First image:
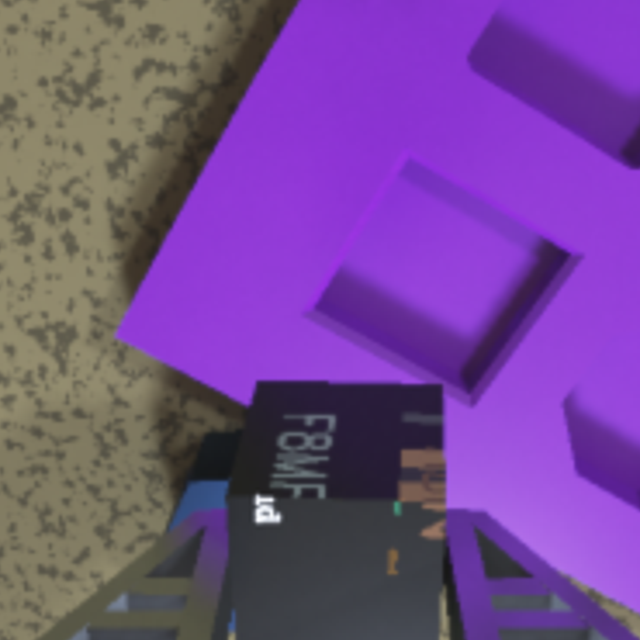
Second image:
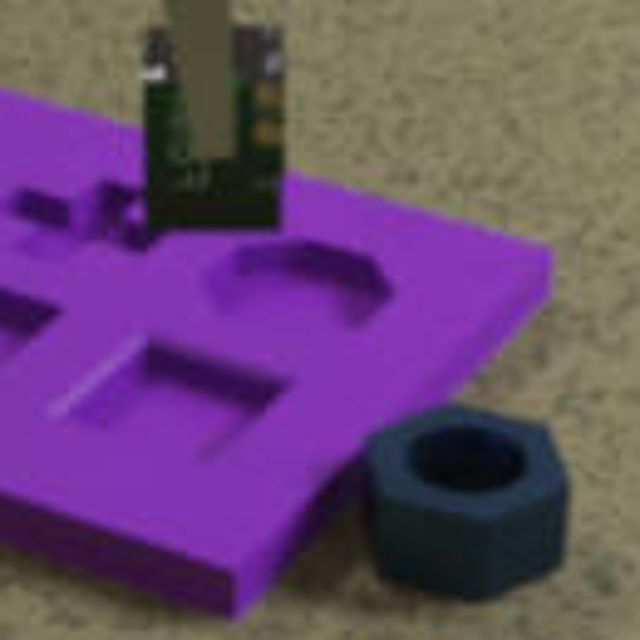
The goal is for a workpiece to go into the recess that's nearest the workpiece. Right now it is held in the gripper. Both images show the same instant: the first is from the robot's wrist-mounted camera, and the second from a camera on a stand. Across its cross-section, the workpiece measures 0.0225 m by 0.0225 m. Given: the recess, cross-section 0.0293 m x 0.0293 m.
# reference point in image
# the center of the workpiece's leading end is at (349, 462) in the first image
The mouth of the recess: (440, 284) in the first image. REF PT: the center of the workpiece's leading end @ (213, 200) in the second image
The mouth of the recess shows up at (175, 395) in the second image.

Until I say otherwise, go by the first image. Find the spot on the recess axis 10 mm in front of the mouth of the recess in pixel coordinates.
(441, 310)

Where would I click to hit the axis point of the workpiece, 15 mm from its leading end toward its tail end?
(342, 528)

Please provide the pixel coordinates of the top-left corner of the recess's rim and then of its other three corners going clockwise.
(408, 159), (572, 257), (469, 398), (312, 312)

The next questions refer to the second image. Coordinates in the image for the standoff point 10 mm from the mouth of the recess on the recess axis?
(176, 346)

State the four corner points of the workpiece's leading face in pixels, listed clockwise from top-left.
(145, 169), (280, 169), (283, 233), (144, 234)

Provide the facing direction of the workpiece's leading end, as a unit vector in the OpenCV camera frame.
[-0.05, 0.90, 0.44]

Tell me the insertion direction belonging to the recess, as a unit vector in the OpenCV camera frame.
[-0.07, 0.89, 0.45]

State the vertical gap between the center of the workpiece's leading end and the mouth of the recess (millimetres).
45

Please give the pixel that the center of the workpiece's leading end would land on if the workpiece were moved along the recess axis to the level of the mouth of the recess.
(205, 431)

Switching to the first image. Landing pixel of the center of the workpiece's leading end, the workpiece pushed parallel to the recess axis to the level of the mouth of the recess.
(367, 313)

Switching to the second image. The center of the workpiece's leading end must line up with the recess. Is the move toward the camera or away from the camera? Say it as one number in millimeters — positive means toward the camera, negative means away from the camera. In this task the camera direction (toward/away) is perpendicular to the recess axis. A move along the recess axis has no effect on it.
-11

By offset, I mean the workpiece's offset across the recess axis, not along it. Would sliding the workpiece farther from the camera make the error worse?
No

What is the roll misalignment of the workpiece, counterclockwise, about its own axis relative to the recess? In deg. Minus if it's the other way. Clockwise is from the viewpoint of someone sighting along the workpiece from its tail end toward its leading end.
+30

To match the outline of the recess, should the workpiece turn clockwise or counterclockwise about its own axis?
clockwise

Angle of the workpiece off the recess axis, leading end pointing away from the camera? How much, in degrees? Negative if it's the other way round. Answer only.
-1

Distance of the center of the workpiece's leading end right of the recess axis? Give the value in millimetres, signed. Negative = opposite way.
+5

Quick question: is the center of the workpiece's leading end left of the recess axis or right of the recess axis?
right
